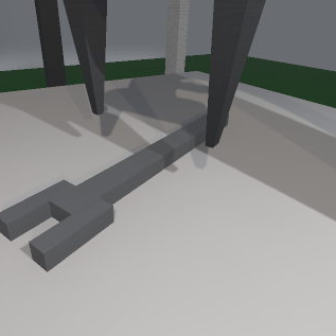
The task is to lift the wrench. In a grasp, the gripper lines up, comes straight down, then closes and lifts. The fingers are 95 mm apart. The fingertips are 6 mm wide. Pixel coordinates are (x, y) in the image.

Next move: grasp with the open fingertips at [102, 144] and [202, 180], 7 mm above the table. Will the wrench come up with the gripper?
Yes.
